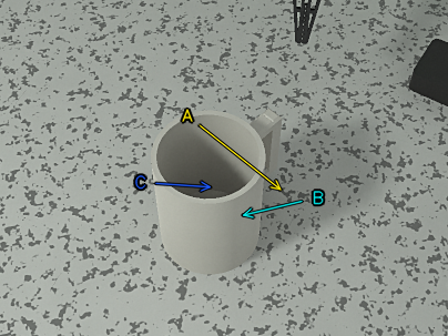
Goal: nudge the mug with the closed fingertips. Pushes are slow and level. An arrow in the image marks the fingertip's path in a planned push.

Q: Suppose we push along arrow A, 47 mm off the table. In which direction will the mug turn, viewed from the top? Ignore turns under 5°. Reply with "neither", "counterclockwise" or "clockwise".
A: clockwise
